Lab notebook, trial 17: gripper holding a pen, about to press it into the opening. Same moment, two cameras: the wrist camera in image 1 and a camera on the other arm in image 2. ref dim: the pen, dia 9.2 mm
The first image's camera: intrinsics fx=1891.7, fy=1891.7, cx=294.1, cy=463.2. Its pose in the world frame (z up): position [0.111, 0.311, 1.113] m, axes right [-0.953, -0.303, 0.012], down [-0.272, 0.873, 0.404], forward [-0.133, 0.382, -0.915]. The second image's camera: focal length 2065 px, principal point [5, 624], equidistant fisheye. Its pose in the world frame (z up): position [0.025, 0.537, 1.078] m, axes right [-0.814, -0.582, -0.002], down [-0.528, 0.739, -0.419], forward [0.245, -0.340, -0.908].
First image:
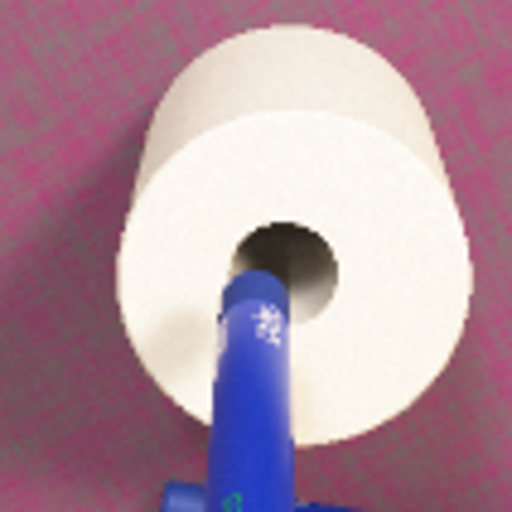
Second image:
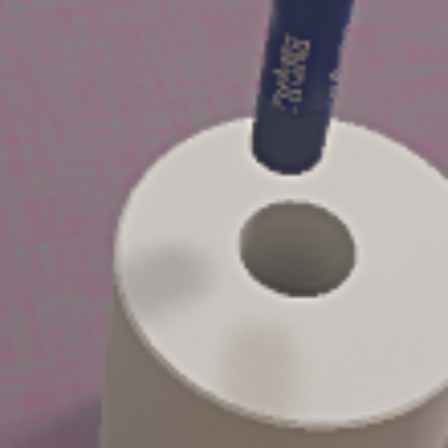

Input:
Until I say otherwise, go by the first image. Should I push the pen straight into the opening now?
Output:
Not yet. Shift the pen 3.9 mm right. Then guide it straight in.
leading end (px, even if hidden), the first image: [254, 301]
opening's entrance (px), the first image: [283, 275]
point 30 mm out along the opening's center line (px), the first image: [285, 350]
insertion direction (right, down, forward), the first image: [-0.01, -0.40, 0.91]
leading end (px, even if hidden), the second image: [286, 151]
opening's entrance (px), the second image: [297, 248]
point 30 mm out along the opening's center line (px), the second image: [326, 103]
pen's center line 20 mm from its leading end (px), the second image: [304, 46]
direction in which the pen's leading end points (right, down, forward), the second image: [0.00, 0.42, 0.91]
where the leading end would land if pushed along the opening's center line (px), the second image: [271, 229]
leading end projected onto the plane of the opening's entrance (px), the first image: [255, 262]
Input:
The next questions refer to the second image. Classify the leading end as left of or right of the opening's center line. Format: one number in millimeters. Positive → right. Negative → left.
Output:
-3.8
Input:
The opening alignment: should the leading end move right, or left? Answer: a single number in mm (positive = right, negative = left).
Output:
3.8
